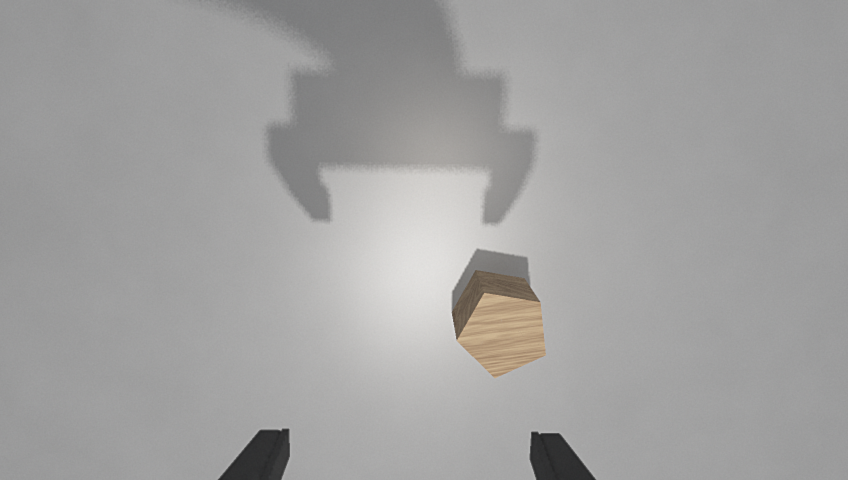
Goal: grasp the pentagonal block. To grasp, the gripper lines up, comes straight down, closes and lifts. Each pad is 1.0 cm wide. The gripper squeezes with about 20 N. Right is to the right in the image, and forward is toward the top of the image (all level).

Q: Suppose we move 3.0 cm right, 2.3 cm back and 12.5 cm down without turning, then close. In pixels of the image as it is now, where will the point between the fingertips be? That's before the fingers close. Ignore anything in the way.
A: (470, 351)

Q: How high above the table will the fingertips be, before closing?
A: 2.7 cm

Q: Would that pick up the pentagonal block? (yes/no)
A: no

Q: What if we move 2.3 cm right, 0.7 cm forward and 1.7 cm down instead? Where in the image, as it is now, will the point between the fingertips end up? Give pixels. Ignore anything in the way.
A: (479, 397)

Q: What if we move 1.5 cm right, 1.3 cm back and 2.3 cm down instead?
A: (452, 439)

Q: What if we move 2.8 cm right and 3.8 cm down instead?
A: (484, 386)

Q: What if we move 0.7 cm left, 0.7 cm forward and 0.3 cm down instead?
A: (387, 417)

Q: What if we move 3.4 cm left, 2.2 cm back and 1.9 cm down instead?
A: (315, 470)

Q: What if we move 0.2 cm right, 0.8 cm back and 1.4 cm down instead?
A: (416, 441)
